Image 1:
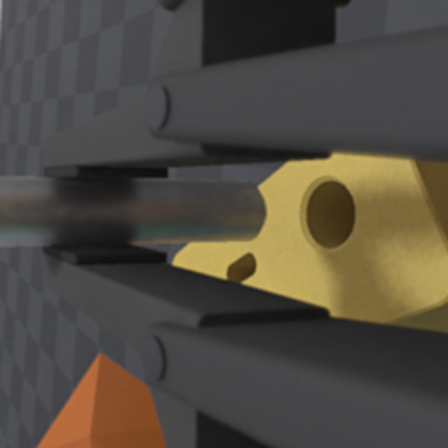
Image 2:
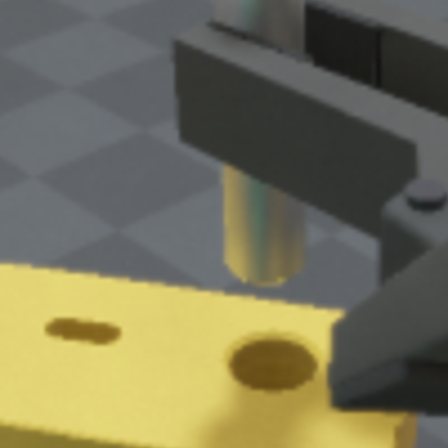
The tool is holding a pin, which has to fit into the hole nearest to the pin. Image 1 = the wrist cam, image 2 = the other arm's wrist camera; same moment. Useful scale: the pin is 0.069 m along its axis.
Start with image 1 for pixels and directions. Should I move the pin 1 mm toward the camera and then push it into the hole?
Not yet. Tilt the pin's tail end 2° up in the image, pivoting on its leading end. Then make that move, and slide it straight in.

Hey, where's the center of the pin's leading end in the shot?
[254, 211]

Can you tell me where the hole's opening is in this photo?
[325, 214]

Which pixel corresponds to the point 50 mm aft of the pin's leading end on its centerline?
[20, 211]

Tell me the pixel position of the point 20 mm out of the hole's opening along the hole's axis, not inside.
[248, 210]

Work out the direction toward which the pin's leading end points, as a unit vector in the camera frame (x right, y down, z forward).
[0.94, 0.01, 0.33]

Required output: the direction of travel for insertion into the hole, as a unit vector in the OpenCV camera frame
[0.94, 0.05, 0.34]

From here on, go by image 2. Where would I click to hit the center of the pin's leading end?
[267, 269]

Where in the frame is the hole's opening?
[273, 360]

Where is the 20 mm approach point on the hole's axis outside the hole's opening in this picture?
[274, 259]

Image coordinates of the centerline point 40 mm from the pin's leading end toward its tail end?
[260, 42]

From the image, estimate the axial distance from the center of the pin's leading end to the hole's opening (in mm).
17 mm

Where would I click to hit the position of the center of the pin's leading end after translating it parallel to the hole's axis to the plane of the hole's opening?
[266, 356]

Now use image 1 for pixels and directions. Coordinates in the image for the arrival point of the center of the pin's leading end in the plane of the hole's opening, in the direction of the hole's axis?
[321, 214]

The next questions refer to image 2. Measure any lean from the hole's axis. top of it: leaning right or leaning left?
left

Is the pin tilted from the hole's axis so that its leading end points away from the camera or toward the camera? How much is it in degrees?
Away, 1°

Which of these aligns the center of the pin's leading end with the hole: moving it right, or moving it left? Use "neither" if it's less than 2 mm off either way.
neither
